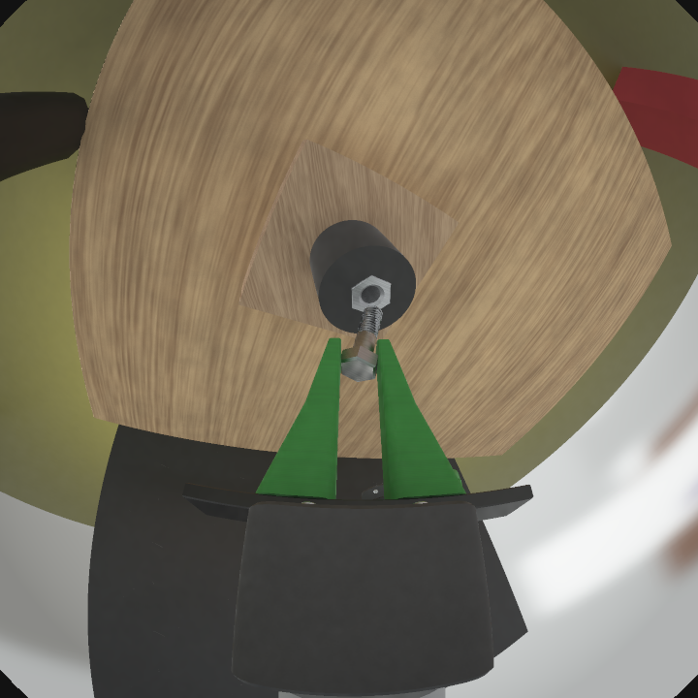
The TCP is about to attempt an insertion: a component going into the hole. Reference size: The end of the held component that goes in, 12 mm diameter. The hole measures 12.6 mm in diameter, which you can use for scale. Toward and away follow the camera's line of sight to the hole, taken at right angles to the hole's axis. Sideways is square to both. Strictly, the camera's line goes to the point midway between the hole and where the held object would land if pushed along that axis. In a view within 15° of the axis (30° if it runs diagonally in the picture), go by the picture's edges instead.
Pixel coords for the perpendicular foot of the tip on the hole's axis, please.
[375, 303]
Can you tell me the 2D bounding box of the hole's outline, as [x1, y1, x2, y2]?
[362, 287, 381, 304]
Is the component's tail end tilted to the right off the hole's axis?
no
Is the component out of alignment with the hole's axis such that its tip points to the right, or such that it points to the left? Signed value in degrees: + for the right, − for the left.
27
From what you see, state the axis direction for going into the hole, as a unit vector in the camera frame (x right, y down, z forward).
[-0.21, -0.63, 0.74]
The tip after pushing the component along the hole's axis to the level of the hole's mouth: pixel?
[369, 304]
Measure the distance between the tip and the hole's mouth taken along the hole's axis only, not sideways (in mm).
8.8
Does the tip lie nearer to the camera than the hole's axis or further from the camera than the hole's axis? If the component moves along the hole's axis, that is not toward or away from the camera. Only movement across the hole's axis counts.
further
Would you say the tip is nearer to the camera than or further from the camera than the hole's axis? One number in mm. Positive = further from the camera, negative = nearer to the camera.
5.1
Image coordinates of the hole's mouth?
[371, 296]
